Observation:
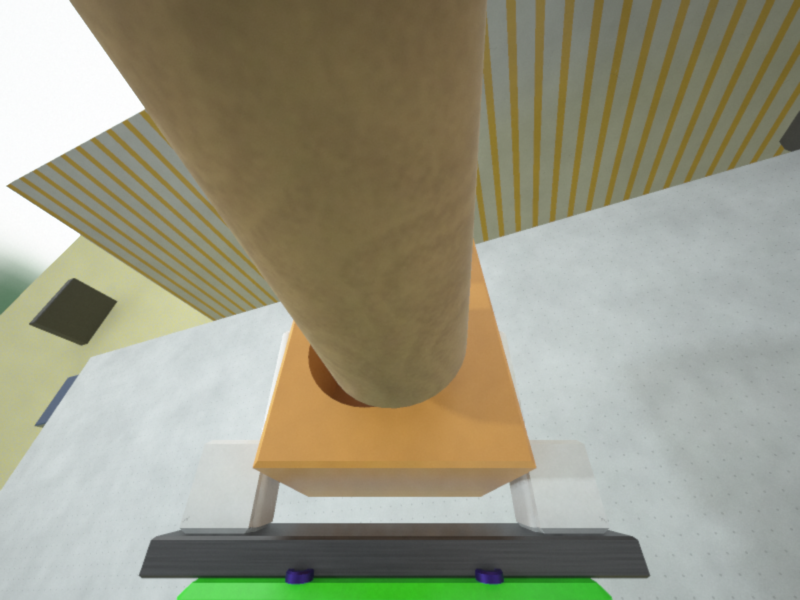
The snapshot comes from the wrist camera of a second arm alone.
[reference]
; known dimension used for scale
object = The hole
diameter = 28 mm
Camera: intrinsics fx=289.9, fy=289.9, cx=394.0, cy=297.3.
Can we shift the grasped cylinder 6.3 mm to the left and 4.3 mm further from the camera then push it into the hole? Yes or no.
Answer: No. Tilt the grasped cylinder's rear end 9° to the right, pivoting on its leading end. Then make that move, and slide it straight in.
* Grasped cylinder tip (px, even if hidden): (397, 344)
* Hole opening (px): (368, 347)
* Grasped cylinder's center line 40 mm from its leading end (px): (339, 138)
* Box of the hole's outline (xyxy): [308, 302, 428, 406]
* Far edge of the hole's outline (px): (367, 301)
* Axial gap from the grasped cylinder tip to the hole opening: 7.9 mm
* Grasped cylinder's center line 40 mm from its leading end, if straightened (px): (399, 136)
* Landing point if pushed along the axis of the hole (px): (396, 362)
